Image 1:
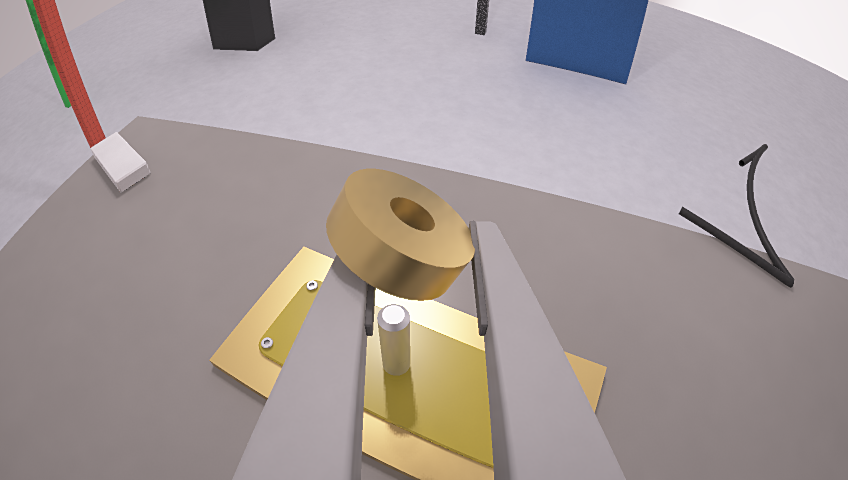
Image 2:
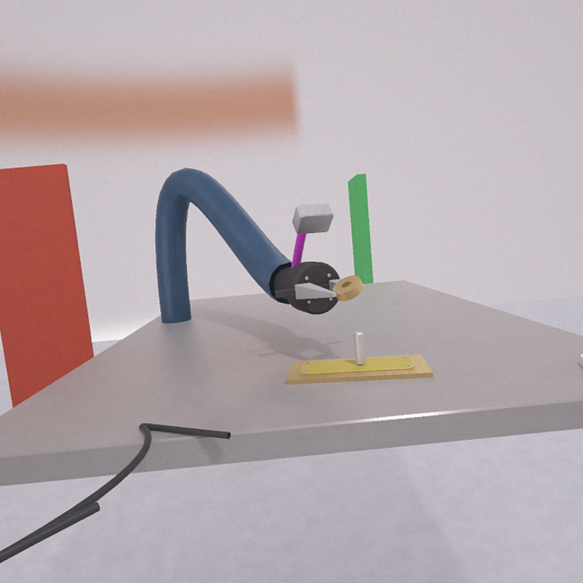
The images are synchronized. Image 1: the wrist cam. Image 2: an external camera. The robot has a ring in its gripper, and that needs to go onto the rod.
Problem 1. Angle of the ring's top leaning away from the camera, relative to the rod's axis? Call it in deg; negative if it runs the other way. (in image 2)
-24

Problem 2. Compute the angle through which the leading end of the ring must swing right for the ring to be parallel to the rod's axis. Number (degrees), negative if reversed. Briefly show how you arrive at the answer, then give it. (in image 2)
Leading end at (350, 291)
10 mm back along its center line: (346, 285)
If it were straight, that would be at (349, 283)
The difference has a component of 2.8 px left
At about 0.81 px/mm, that's 2.8 / 0.81 = 3.5 mm
Its top leans asin(3.5 / 10) = 20° that way, so its leading end points right
Answer: -20

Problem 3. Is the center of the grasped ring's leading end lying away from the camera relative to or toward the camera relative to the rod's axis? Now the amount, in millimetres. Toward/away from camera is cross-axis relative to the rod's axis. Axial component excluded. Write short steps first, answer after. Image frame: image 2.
Image 2: leading end at (350, 291), rod at (358, 332)
Image 1: leading end at (390, 247), rod at (393, 314)
Let g be the gap along the axis, d the offset away from image 2's camera, and s the offset to the right in image 2
s ≈ -6.4 mm
In image 2 it looks 50.5 mm out along the axis: 0.98 g + 0.21 d = 50.5
In image 1 it looks 17.4 mm out along the axis: 0.55 g - 0.71 d + 0.44 s = 17.4
Solving: g = 49.4 mm, d = 9.8 mm
Answer: 9.8 mm away
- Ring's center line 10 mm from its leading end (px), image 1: (409, 219)
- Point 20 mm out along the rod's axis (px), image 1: (391, 281)
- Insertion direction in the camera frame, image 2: [0.09, 0.99, 0.11]
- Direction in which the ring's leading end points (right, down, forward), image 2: [0.46, 0.78, 0.43]
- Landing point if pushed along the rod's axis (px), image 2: (353, 330)
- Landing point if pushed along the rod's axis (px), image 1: (395, 342)

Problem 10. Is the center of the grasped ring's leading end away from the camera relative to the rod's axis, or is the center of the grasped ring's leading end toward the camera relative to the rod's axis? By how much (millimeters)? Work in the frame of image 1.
11.7 mm toward
